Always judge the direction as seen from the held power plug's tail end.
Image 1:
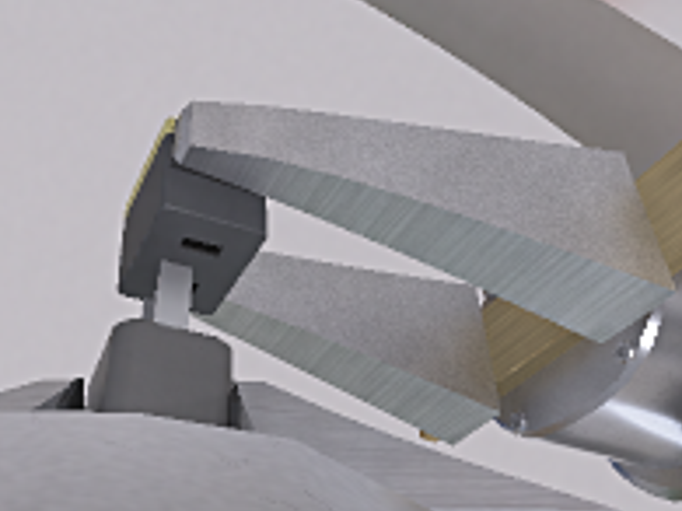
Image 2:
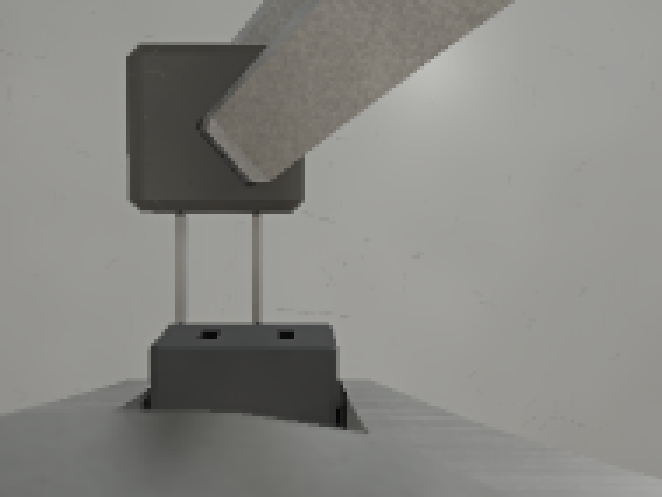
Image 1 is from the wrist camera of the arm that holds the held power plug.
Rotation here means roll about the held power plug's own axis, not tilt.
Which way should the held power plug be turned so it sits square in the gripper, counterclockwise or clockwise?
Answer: Counterclockwise
